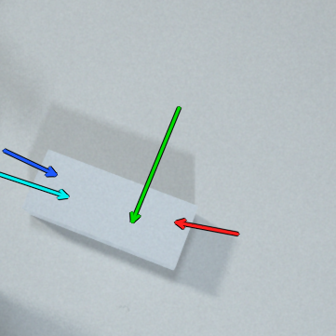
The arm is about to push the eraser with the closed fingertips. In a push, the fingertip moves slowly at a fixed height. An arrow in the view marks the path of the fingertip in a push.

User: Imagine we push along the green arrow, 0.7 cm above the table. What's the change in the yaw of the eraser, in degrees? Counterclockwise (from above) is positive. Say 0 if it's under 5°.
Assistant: -32
